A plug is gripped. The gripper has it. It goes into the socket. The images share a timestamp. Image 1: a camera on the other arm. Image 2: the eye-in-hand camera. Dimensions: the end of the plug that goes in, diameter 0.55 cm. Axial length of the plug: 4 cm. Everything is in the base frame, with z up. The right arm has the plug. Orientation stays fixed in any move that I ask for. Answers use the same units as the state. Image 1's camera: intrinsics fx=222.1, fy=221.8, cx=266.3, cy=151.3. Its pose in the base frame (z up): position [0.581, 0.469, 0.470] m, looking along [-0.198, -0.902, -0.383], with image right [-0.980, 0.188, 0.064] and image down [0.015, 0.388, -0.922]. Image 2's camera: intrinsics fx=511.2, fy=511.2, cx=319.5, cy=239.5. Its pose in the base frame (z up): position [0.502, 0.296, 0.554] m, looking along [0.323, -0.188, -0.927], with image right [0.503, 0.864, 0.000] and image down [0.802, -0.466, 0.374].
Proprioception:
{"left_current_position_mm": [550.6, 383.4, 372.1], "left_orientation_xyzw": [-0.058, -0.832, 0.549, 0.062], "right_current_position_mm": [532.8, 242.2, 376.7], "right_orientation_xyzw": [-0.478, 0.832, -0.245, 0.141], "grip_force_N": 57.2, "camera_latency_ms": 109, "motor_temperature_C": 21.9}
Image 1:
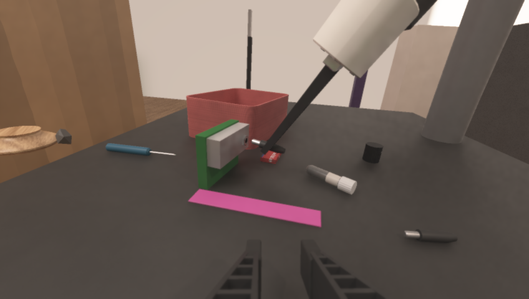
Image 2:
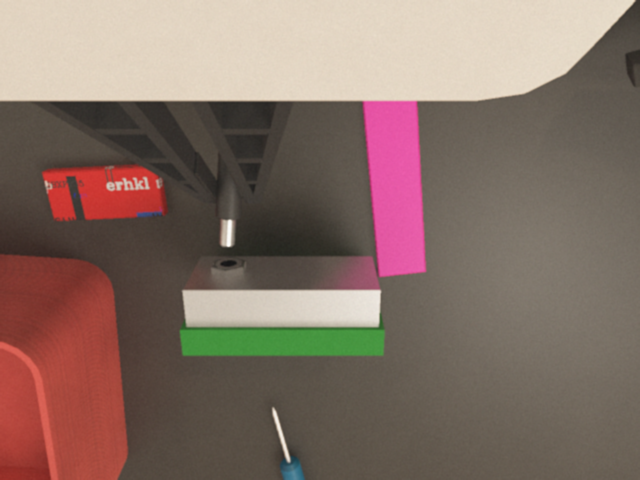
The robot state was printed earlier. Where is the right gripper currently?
[532.8, 242.2, 376.7]
